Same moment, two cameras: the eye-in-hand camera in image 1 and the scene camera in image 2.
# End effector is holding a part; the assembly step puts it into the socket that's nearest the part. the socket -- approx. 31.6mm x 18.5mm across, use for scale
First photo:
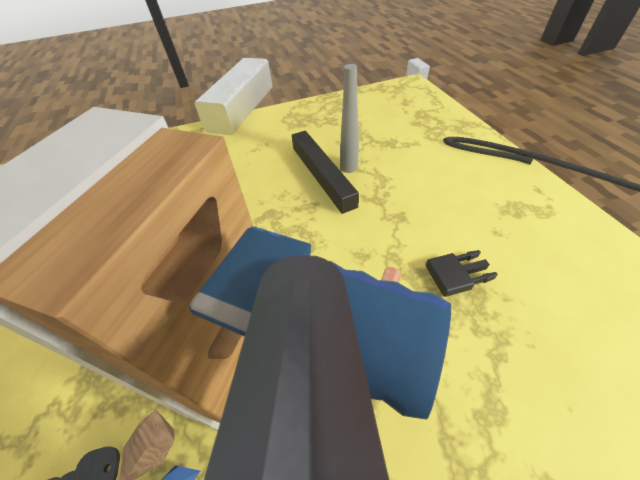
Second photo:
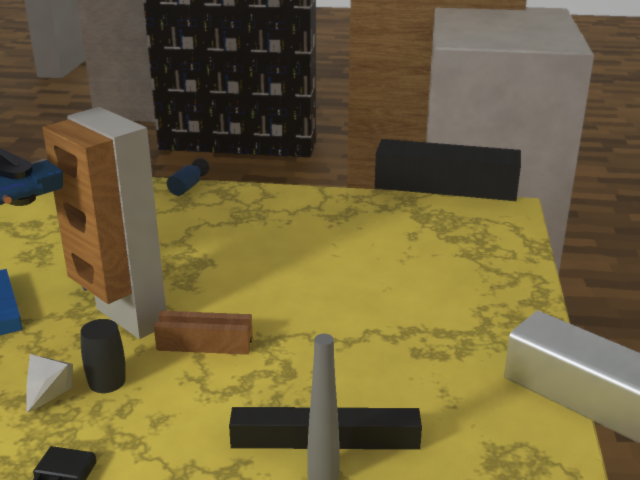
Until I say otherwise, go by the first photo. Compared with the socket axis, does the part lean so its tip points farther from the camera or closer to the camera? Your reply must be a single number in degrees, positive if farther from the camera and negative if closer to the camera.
+1.8
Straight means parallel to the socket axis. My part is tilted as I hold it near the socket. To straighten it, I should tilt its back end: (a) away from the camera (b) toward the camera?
a
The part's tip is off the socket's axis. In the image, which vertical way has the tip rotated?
Up
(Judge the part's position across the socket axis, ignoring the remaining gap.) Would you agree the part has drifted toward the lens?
No
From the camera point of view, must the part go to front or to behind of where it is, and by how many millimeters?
To front, 5.3 mm
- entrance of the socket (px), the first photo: [193, 255]
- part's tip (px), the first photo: [229, 277]
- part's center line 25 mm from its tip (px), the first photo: [311, 308]
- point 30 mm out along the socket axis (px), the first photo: [295, 282]
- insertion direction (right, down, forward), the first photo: [-0.94, -0.21, 0.25]
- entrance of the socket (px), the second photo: [66, 162]
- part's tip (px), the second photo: [55, 174]
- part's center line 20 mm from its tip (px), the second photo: [27, 182]
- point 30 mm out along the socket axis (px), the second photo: [27, 175]
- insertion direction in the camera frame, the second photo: [0.70, -0.34, 0.62]
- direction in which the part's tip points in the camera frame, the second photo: [0.76, -0.32, 0.57]
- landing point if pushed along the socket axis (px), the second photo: [67, 170]
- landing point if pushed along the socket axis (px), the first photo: [200, 269]
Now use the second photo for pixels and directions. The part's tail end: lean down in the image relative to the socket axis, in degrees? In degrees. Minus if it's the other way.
-1.7
